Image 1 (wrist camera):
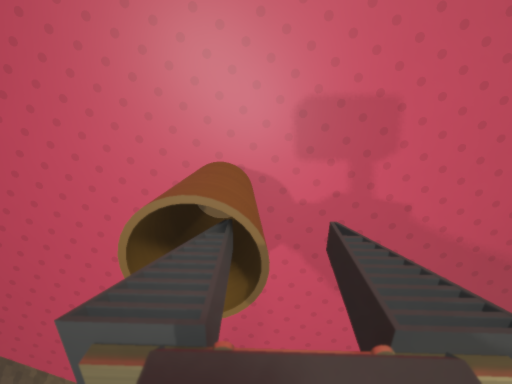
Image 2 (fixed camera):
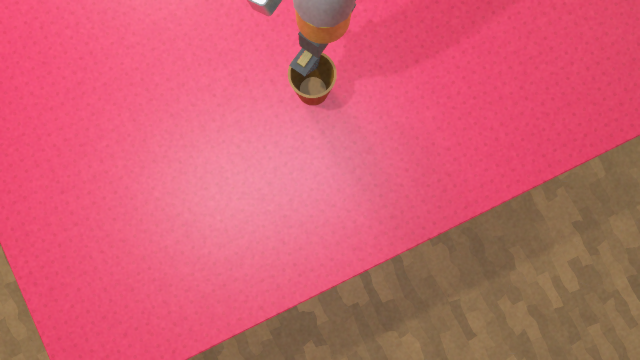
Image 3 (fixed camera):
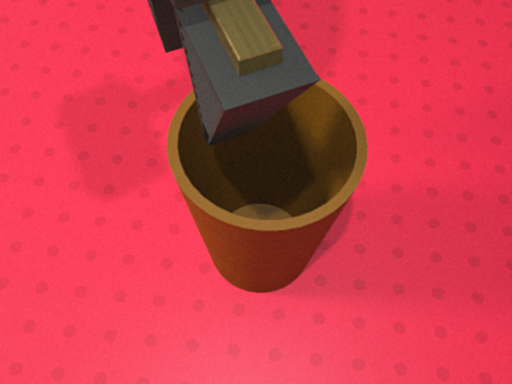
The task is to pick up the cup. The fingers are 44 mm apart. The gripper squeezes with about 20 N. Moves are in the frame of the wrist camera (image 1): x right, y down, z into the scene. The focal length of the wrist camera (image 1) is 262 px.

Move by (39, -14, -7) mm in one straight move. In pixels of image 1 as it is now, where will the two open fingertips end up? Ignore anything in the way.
(319, 204) and (420, 206)

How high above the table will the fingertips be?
73 mm

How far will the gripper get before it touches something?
About 6 mm

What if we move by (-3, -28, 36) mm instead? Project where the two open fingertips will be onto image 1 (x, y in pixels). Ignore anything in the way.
(233, 177) and (306, 178)

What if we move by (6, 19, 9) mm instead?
(247, 269) and (335, 271)

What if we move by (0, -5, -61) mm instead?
(209, 255) and (401, 259)

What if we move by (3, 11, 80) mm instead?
(246, 231) and (303, 232)

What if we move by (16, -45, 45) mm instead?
(264, 151) and (334, 153)

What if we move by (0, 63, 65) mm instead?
(240, 308) and (302, 309)

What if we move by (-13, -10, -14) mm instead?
(198, 214) and (305, 216)

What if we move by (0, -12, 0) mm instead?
(232, 208) and (327, 210)
